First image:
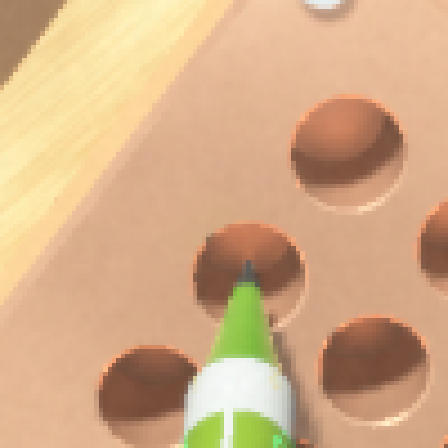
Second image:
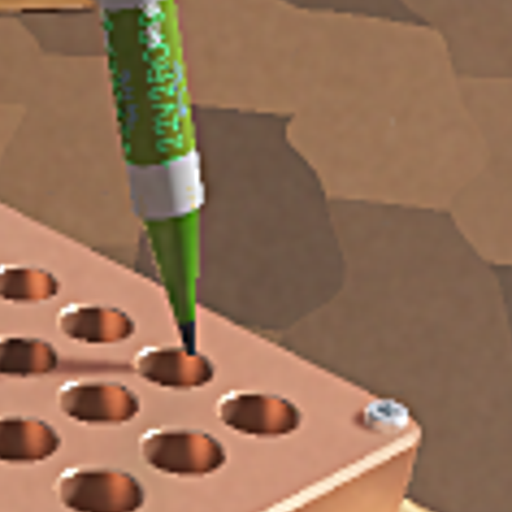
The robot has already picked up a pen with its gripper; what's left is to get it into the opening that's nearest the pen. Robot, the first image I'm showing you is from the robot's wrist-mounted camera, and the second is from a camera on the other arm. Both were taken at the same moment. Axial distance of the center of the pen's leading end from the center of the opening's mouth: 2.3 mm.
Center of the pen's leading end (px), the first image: (249, 264)
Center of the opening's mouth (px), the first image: (249, 279)
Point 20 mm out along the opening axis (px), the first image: (256, 338)
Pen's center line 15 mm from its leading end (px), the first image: (244, 347)
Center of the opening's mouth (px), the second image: (173, 366)
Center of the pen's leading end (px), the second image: (190, 355)
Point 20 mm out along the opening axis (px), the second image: (193, 246)
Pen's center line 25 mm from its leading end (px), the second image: (166, 197)
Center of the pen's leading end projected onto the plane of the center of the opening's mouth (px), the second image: (188, 368)
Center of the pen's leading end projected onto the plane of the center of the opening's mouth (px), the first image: (248, 258)
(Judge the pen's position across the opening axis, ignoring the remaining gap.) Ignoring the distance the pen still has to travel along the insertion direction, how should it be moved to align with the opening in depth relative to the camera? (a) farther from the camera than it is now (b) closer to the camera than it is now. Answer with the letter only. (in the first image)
a
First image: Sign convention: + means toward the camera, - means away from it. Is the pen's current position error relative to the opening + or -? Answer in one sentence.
The error is +.
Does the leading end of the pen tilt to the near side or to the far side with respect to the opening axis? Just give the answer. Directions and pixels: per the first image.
Near side
